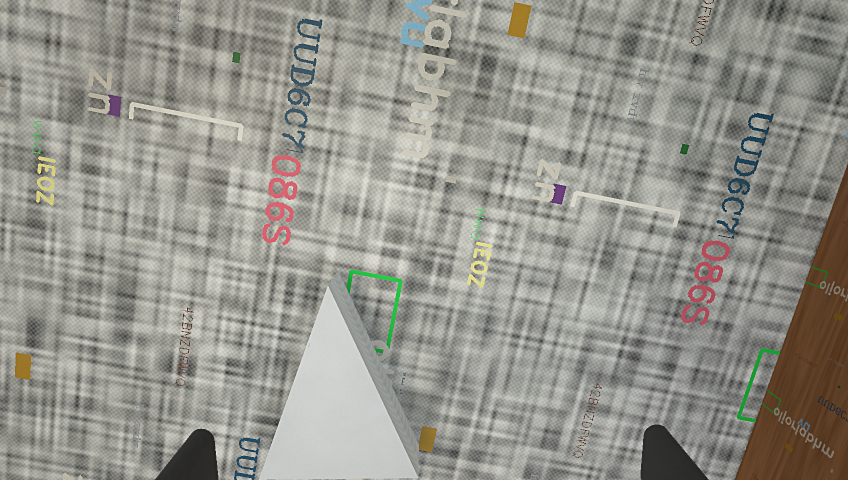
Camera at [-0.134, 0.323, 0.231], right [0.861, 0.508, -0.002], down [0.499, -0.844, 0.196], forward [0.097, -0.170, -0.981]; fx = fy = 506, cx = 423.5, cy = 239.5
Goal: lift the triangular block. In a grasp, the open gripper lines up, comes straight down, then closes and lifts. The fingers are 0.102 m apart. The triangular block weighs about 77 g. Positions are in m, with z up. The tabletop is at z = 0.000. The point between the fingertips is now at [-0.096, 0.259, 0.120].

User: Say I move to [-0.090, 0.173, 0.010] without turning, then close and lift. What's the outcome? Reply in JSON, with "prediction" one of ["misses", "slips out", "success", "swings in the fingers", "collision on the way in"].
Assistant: {"prediction": "success"}

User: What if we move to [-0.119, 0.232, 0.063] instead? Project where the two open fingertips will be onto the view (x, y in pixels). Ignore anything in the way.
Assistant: [191, 385] and [475, 382]

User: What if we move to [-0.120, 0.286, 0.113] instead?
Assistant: [188, 306] and [609, 301]

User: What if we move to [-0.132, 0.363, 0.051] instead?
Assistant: [339, 42] and [642, 38]
